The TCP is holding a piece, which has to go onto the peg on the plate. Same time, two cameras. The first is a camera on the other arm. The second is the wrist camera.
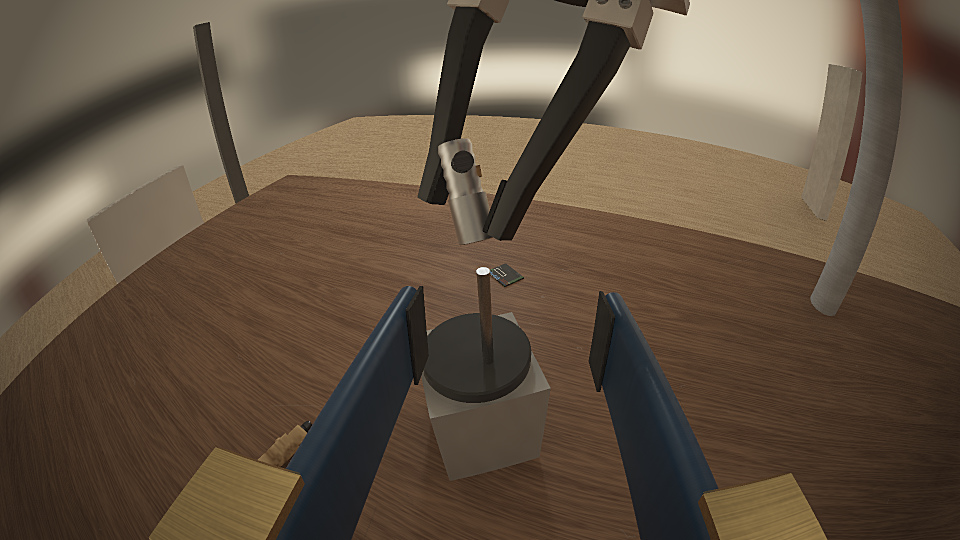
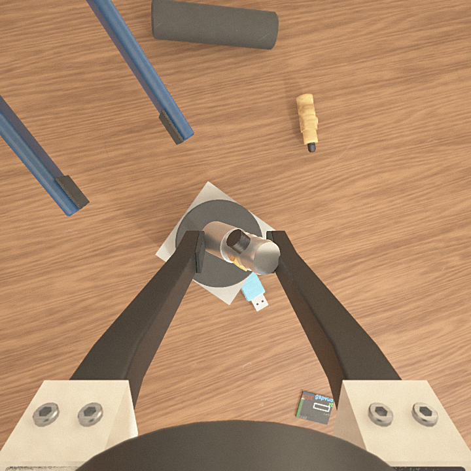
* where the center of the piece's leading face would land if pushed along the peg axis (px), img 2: x=211, y=237
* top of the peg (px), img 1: x=483, y=271
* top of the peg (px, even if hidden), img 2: x=211, y=241
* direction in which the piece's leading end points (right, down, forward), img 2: [-0.55, -0.20, 0.81]

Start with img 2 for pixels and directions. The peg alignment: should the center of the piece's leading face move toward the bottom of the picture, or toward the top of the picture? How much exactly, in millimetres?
1.9 mm down
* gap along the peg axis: 14.8 mm
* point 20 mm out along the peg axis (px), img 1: x=480, y=226

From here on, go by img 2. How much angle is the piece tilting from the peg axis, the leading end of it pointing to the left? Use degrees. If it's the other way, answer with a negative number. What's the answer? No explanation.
+25
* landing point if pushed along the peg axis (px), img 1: x=479, y=273
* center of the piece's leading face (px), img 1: x=477, y=240
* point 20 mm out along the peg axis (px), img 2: x=215, y=241
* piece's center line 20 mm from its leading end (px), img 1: x=464, y=188
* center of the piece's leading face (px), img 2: x=214, y=237

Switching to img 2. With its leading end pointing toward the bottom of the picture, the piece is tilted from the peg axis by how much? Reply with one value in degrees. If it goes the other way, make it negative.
-12
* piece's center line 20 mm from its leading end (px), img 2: x=239, y=247

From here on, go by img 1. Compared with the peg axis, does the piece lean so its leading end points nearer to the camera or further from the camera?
nearer

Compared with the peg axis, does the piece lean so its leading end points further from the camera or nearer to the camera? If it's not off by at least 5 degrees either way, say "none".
nearer

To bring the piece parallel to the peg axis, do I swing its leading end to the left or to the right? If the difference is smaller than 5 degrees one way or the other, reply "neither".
left

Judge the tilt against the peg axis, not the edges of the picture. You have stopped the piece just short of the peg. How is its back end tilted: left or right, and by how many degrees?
Left, 10°
